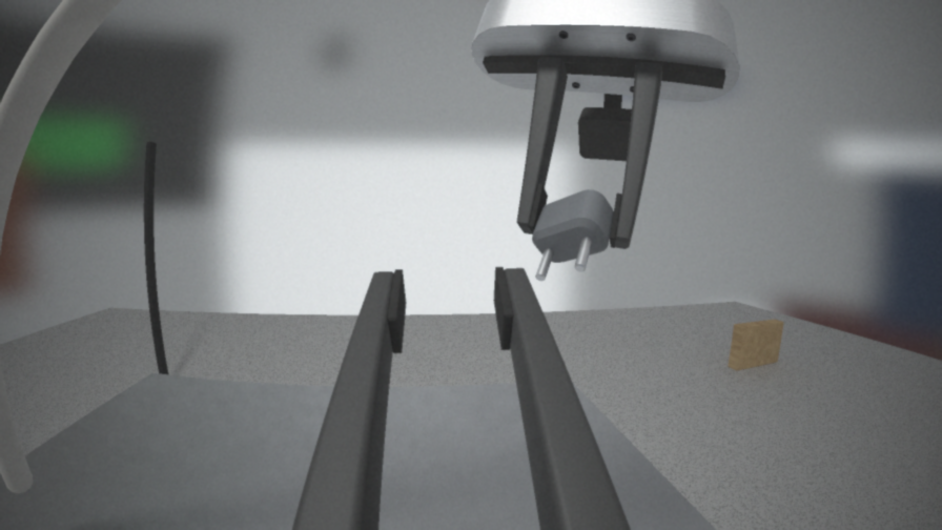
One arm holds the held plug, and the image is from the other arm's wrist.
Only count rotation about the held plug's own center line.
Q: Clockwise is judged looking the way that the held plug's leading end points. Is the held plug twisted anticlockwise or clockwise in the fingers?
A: clockwise
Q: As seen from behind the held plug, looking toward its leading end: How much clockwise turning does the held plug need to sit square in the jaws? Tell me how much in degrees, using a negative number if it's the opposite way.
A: -31
